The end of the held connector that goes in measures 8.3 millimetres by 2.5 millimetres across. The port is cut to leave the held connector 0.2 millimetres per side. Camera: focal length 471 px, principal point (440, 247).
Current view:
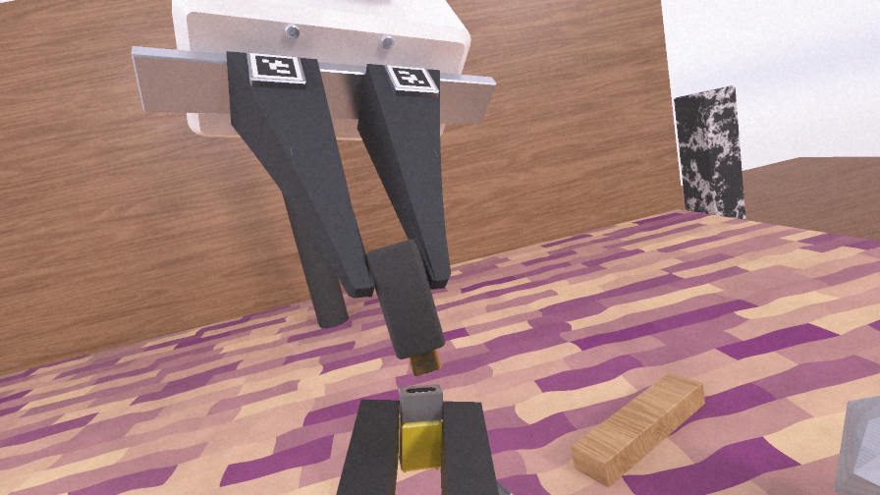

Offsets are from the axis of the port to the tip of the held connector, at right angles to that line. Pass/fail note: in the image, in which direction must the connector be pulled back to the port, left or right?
Left
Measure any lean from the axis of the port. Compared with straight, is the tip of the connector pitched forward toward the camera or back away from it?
The tip is pitched back away from the camera.
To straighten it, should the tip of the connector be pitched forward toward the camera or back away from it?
The tip should be pitched forward toward the camera.
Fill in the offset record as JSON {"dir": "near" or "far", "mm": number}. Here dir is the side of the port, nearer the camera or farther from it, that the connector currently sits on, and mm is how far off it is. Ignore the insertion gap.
{"dir": "near", "mm": 2.1}
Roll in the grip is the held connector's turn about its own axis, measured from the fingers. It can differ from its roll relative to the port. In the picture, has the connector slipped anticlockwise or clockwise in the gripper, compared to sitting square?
clockwise
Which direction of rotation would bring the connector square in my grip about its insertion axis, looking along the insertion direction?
Counterclockwise
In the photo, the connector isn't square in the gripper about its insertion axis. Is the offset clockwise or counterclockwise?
Clockwise
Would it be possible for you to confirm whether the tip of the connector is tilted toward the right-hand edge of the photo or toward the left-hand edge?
It is tilted toward the right-hand edge.
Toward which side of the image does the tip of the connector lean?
Right
